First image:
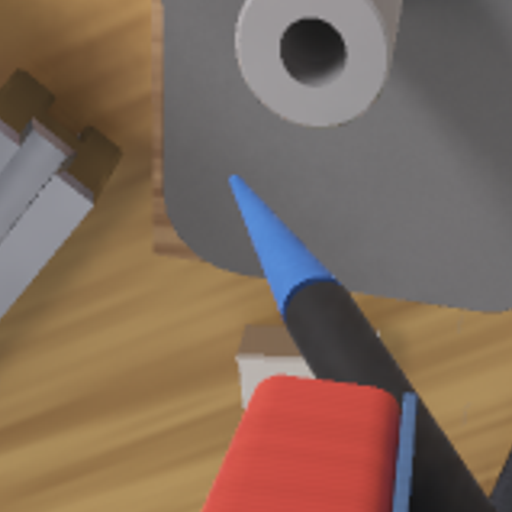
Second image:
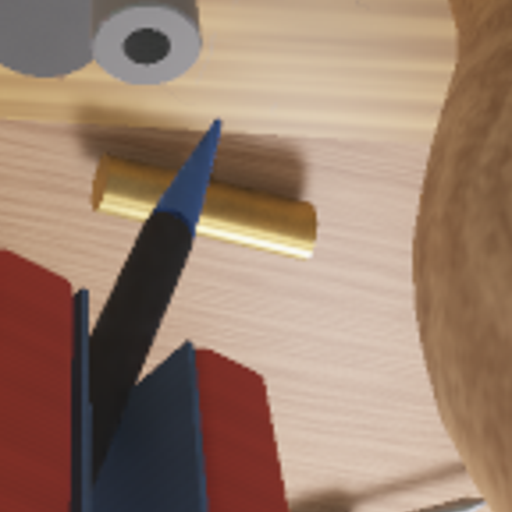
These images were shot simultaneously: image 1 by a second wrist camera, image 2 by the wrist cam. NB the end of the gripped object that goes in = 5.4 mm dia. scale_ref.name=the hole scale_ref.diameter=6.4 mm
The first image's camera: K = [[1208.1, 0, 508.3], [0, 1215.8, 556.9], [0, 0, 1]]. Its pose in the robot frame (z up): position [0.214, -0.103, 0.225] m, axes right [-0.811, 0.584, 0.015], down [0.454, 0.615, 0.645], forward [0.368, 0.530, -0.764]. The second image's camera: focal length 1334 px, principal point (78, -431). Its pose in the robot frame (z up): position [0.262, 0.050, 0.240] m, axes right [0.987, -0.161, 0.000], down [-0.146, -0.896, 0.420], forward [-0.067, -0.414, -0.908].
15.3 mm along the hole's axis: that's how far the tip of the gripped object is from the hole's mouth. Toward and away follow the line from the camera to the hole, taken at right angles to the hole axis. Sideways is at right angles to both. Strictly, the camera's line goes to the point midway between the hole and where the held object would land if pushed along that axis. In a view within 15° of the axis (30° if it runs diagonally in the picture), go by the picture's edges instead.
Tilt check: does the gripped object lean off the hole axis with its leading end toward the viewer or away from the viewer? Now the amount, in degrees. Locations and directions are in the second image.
Away, 18°
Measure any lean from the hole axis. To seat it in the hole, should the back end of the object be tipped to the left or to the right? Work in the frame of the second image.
right
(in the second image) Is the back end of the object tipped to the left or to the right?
left
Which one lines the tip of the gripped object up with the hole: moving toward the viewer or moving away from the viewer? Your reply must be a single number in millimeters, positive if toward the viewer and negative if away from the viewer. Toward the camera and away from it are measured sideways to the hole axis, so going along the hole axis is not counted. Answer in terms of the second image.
-2.0
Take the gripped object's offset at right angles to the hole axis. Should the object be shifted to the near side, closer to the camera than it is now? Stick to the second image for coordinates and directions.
No
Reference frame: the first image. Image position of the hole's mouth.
(313, 52)
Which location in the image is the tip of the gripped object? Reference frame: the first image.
(235, 180)
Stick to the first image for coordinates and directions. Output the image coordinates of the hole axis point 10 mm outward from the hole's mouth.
(301, 90)
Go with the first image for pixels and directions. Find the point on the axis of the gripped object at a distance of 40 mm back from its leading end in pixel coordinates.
(403, 446)
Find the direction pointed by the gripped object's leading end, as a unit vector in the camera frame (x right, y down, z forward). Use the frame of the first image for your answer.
[-0.43, -0.64, 0.63]
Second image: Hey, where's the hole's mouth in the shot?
(146, 46)
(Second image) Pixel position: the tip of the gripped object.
(218, 122)
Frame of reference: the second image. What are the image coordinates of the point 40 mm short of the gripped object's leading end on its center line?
(117, 348)
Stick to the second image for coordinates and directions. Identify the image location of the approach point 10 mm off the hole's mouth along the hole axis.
(150, 105)
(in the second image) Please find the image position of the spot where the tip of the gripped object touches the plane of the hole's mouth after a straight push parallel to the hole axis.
(207, 30)
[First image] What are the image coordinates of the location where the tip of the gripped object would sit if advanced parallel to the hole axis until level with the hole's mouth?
(259, 116)
